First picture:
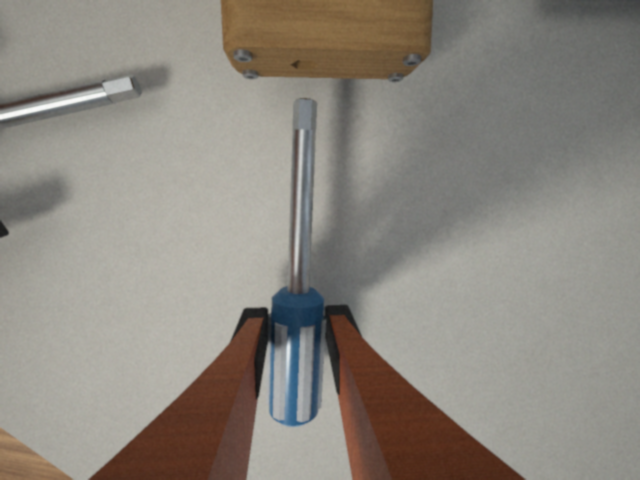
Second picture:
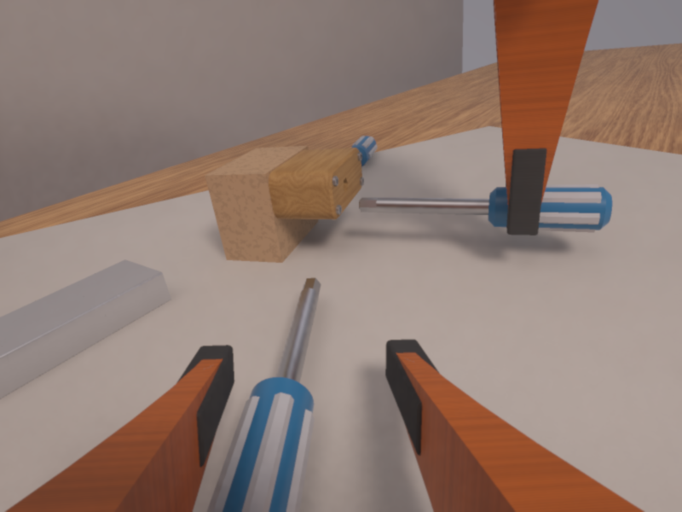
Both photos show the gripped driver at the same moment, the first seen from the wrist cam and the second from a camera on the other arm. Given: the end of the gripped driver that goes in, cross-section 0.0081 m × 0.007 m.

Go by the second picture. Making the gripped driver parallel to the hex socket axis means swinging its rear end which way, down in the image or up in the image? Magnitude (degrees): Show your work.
Leading end at (360,204)
50 mm back along its center line: (454,206)
If it were straight, that would be at (455,204)
The difference has a component of 1.3 px down in the image
At about 1.99 px/mm, that's 1.3 / 1.99 = 0.7 mm
Its rear end leans asin(0.7 / 50) = 1° that way, so its leading end points up in the image
So: Up, 1°
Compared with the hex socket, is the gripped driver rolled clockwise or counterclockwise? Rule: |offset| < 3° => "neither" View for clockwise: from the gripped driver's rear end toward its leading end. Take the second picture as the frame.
neither
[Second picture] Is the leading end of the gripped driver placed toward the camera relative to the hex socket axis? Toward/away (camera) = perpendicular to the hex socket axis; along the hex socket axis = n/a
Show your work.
The second picture: leading end at (360,204), hex socket at (345,185)
The first picture: leading end at (305,100), hex socket at (304,65)
Let g be the gap along the axis, d the offset away from the second picture's camera, and s the offset downward in the second picture
s ≈ 10.3 mm
In the second picture it looks 8.2 mm out along the axis: 0.95 g + 0.3 d - 0.01 s = 8.2
In the first picture it looks 0.1 mm across the axis (right is positive): 0.93 d - 0.36 s = 0.1
Solving: g = 7.4 mm, d = 4.1 mm
So: No
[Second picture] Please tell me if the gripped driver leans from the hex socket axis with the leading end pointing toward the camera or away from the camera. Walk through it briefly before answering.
If it were straight, the gripped driver would be seen about 74° from end-on
It's seen about 72° from end-on
Its rear end leans 74 - 72 = 2° toward the camera, so its leading end points away from the camera
So: Away
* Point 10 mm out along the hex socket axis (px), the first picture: (305,100)
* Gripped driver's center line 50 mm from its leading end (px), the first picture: (299,246)
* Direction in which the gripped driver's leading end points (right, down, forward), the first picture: [0.05, -0.99, -0.16]
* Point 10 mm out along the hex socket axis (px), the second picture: (363,185)
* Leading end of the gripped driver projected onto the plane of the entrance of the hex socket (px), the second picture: (347,204)
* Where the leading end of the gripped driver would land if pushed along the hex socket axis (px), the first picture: (305,77)
